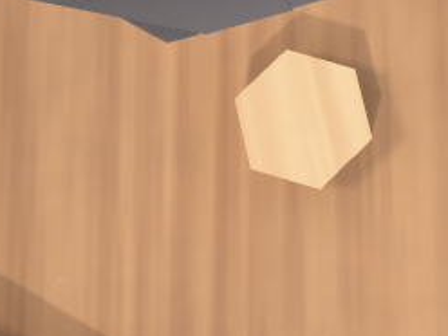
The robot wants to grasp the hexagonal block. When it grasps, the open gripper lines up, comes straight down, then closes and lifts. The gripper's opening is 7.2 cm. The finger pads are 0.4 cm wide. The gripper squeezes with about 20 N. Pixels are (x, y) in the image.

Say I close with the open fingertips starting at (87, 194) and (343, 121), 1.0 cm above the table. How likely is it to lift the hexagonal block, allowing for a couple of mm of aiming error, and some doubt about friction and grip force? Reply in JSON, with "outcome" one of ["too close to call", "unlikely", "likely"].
{"outcome": "unlikely"}
